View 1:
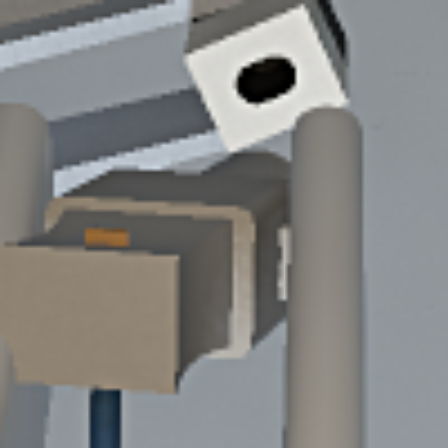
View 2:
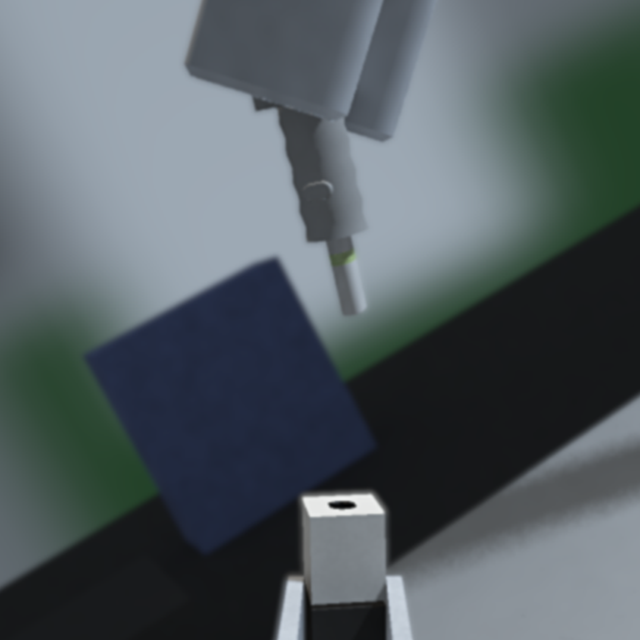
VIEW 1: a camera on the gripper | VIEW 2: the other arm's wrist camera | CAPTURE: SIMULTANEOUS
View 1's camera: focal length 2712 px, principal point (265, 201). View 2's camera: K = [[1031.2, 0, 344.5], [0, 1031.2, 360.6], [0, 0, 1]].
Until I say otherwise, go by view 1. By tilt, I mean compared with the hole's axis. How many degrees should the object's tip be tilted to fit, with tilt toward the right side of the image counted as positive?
-12°
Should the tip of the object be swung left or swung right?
It should be swung left.
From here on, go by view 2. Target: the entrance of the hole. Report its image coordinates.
(342, 504)
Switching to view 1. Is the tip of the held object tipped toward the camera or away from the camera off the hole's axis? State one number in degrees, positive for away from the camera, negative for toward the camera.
8
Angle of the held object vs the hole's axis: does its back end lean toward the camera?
Yes
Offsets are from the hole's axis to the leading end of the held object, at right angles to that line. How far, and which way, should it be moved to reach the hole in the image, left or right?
2.5 mm left
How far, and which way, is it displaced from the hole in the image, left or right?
2.5 mm right
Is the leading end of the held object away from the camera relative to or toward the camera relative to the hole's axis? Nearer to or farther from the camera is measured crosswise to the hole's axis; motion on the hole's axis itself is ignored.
Away
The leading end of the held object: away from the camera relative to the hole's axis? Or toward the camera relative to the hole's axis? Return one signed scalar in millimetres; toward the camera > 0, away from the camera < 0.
-1.4
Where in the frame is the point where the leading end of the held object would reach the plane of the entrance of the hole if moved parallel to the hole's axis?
(292, 97)
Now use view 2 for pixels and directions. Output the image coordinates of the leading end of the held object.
(354, 311)
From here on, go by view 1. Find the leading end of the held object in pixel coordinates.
(287, 184)
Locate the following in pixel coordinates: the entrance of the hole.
(266, 80)
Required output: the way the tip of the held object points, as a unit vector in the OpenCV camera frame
[0.23, -0.15, 0.96]
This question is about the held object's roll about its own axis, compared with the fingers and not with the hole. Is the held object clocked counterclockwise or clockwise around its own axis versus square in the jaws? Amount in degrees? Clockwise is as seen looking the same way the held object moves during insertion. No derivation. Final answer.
Clockwise, 1°
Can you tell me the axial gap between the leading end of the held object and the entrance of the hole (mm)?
26.5 mm
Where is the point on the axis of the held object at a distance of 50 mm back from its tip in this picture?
(114, 299)
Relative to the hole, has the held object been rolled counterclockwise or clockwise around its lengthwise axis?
Clockwise
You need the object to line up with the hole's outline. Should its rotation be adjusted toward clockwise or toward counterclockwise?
It should be adjusted toward counterclockwise.
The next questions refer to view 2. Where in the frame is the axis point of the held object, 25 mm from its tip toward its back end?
(313, 129)
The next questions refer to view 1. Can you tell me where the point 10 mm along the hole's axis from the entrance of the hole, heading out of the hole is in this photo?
(263, 110)
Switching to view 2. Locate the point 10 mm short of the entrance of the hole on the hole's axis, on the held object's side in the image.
(340, 433)
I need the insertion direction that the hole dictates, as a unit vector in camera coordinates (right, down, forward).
[0.02, 1.00, 0.09]
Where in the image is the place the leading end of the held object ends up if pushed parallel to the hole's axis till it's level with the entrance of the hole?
(358, 501)
